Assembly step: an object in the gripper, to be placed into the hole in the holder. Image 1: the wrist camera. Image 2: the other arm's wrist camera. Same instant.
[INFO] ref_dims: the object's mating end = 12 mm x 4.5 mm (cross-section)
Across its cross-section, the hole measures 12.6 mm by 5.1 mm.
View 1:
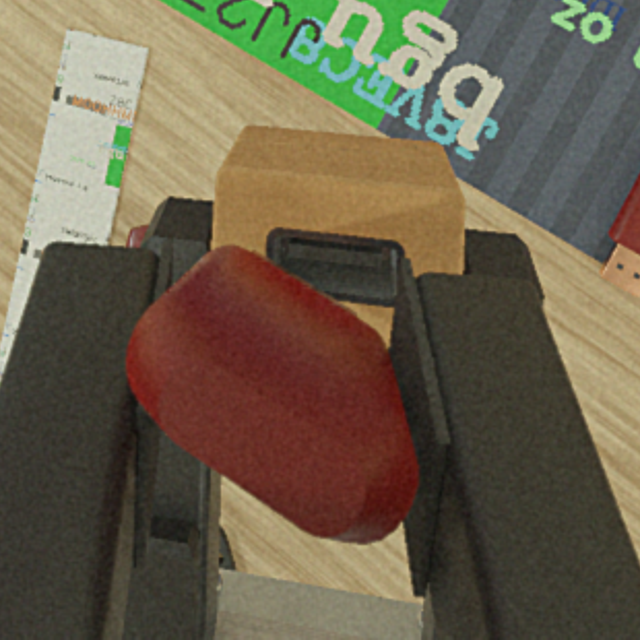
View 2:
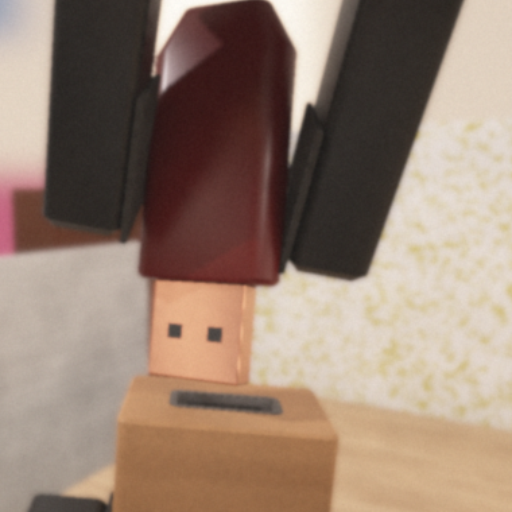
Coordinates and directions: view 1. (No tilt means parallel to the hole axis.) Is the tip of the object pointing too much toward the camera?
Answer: No
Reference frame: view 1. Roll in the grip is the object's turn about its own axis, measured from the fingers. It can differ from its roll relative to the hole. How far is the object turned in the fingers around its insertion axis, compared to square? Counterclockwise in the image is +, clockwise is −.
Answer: -25°
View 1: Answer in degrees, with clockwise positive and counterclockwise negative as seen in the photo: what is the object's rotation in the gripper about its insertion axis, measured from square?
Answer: +25°
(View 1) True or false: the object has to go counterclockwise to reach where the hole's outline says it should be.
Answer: True.
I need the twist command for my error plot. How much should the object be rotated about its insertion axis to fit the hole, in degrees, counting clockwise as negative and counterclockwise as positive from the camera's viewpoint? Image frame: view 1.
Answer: 24°
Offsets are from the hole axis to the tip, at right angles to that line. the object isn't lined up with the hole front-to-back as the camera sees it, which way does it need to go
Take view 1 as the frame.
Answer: forward, toward the camera
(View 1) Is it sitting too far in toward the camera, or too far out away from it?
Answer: Too far out away from it
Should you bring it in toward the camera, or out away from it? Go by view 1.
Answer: In toward the camera
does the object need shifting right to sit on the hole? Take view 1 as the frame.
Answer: yes
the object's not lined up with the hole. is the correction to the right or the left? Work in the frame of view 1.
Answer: to the right
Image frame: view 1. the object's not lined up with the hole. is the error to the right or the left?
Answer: to the left
